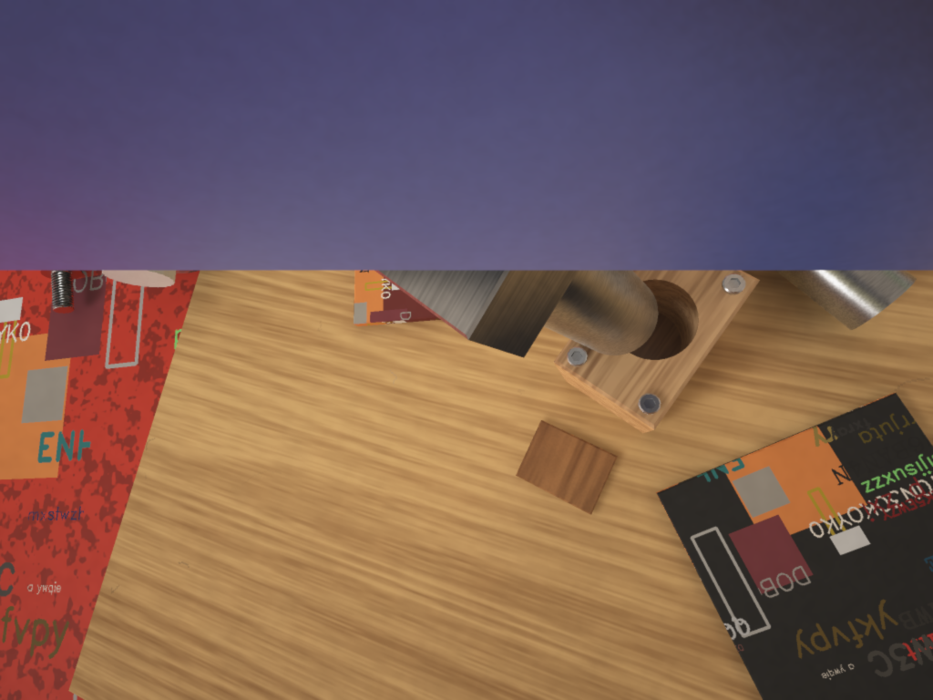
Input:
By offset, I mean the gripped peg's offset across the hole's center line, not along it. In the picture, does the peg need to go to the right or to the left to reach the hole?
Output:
It needs to go to the right.

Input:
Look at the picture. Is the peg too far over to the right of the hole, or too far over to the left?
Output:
left

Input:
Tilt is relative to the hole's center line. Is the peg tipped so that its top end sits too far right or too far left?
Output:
left

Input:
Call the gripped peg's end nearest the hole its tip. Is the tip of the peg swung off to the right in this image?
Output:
Yes.

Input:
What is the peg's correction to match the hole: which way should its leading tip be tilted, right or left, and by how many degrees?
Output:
Left, 17 degrees
